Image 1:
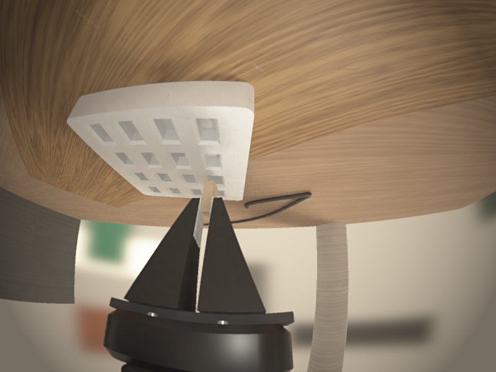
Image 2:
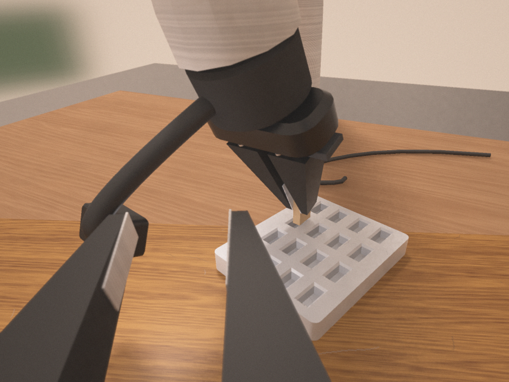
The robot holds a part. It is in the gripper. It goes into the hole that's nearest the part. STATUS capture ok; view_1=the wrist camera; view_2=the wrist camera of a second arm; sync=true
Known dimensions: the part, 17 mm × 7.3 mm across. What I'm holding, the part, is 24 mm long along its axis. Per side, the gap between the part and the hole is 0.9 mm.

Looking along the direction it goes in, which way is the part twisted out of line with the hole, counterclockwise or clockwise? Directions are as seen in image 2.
It's twisted 5° counterclockwise out of line.
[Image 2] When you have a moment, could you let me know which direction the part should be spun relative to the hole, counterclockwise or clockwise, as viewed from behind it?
Clockwise
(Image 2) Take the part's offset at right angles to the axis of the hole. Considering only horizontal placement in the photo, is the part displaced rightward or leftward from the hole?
It's displaced rightward.
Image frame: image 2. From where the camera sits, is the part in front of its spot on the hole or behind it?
in front
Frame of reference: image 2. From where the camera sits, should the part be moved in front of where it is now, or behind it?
behind
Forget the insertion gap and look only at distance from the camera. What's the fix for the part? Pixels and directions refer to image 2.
Move it away from the camera.
